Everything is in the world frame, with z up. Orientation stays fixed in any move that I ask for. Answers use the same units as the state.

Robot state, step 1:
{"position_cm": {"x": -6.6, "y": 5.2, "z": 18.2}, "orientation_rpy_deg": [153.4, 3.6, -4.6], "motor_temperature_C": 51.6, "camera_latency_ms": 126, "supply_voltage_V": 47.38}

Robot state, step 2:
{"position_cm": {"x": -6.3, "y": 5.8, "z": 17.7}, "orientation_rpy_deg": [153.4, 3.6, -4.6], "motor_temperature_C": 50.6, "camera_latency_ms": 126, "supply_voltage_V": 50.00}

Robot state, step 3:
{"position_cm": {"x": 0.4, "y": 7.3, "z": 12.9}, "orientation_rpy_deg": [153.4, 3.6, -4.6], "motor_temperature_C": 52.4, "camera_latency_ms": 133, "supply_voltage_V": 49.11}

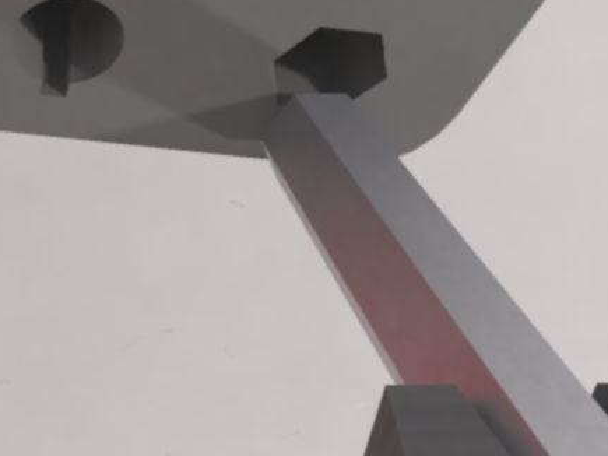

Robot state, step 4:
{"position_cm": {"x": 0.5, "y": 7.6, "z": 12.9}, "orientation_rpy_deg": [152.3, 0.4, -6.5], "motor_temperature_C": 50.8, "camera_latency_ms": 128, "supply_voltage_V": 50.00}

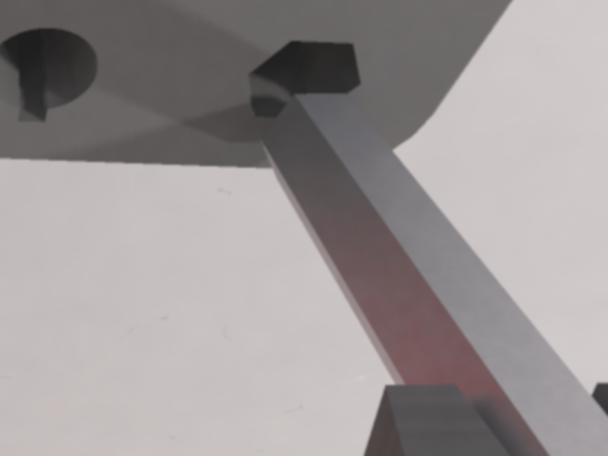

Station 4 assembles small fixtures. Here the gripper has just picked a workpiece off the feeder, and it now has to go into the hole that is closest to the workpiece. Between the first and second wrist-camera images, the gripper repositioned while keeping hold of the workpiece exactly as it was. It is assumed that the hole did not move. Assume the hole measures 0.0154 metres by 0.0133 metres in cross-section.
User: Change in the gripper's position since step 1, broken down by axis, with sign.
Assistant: {"x": 7.1, "y": 2.4, "z": -5.3}

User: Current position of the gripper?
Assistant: {"x": 0.5, "y": 7.6, "z": 12.9}
